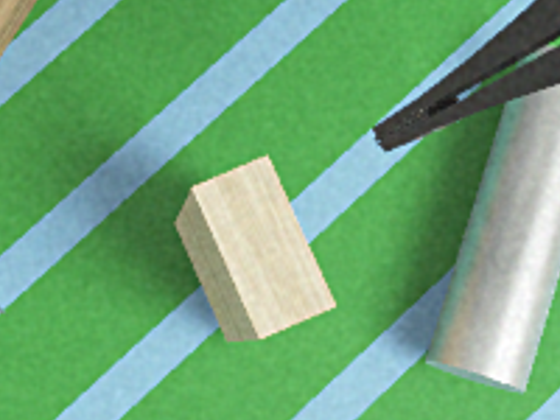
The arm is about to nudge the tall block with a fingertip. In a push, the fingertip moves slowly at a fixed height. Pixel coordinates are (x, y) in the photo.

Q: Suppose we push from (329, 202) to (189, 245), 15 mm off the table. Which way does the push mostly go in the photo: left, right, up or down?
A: left

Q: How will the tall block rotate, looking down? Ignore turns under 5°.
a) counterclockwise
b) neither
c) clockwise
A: a
